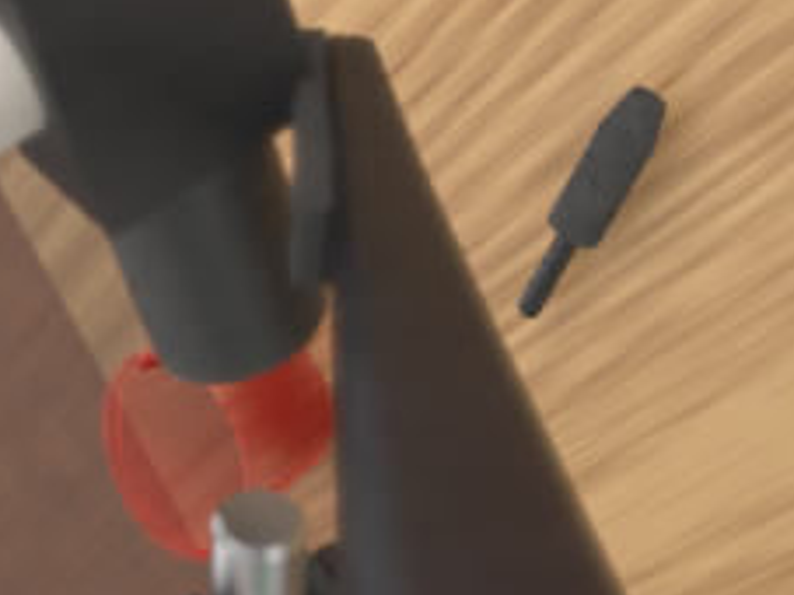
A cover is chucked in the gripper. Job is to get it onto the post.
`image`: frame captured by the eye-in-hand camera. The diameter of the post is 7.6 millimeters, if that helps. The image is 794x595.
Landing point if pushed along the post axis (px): (236, 453)
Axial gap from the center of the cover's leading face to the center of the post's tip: 1.3 cm
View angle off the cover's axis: 52°
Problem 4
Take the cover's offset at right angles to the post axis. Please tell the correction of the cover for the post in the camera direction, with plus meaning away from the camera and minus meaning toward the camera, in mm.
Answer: -7 mm
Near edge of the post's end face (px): (259, 548)
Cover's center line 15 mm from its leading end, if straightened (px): (247, 152)
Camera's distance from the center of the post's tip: 12.4 cm
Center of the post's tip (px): (260, 517)
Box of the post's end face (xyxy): [220, 488, 300, 548]
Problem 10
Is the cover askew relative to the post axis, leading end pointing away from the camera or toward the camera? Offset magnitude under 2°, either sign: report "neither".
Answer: Away
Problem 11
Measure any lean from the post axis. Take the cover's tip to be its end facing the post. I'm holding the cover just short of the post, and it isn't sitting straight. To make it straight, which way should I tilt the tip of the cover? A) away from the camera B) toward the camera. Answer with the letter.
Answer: B
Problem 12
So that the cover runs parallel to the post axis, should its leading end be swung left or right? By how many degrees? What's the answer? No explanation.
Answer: Left, 19°
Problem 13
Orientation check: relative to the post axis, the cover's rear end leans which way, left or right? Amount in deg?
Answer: Left, 19°
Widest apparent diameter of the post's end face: 81 px
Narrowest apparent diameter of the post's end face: 60 px
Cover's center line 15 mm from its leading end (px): (182, 166)
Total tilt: 19°
